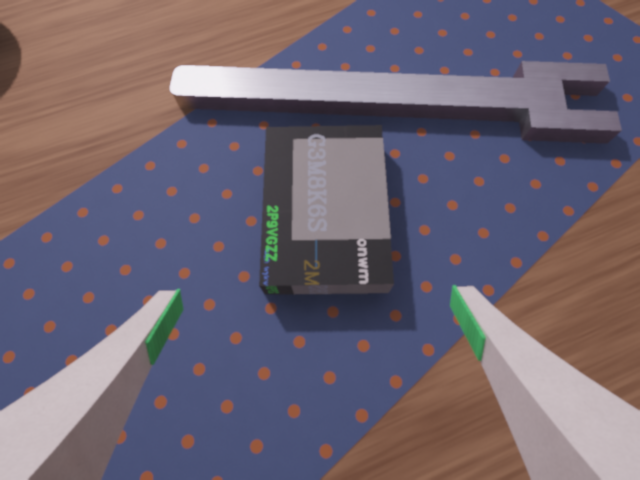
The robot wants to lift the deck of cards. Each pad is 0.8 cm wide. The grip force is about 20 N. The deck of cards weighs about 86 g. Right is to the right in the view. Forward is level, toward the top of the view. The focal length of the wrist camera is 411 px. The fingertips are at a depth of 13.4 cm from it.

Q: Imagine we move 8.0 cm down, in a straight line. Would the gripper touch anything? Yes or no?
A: Yes

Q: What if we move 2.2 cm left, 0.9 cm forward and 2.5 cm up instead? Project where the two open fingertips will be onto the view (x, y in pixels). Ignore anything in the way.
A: (79, 249) and (395, 244)

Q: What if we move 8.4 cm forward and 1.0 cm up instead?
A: (199, 73) and (433, 68)

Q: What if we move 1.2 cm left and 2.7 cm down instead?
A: (172, 314) and (398, 311)
